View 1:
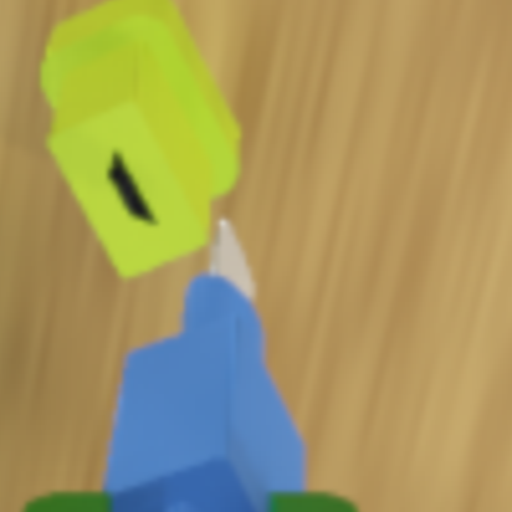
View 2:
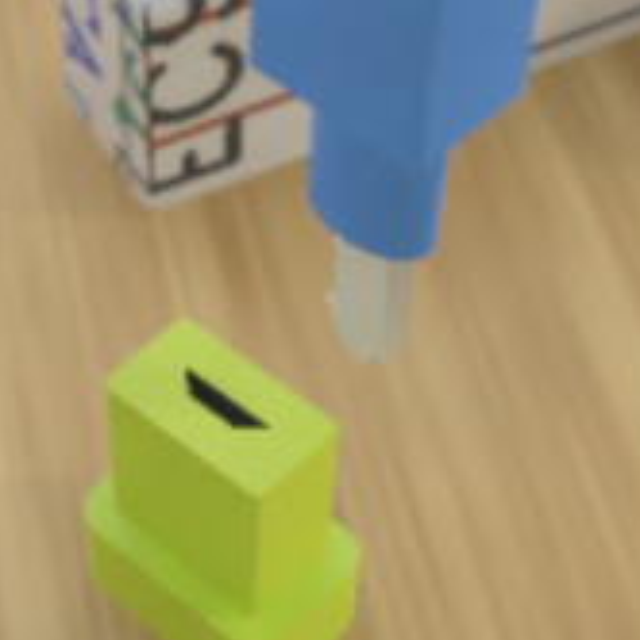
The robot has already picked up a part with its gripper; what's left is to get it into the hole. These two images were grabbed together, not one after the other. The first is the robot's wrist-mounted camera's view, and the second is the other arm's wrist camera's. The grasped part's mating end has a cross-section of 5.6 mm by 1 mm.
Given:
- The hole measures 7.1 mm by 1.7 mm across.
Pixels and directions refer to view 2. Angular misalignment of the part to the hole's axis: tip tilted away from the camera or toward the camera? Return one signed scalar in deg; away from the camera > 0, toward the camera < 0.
3

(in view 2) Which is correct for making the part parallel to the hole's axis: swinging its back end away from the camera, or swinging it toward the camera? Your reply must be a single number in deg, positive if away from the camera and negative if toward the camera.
3

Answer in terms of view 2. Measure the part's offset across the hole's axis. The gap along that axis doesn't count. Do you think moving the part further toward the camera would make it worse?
No

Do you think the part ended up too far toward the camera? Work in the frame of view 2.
No
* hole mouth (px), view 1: (128, 191)
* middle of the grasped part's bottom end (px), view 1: (232, 237)
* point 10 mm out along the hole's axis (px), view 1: (118, 249)
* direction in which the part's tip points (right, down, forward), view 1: [0.06, -0.41, 0.91]
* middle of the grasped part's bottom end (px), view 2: (358, 355)
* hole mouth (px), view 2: (219, 404)
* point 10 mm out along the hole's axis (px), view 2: (219, 295)
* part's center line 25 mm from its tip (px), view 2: (386, 44)
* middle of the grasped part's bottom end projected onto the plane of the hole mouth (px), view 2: (354, 392)
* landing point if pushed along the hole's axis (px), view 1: (233, 217)

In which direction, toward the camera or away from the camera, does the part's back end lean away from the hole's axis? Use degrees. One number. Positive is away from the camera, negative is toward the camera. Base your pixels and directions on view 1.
2

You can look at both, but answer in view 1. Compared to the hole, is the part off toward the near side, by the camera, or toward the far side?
Toward the far side, 1 mm.

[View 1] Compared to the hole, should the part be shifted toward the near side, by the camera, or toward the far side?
Toward the near side, 1 mm.
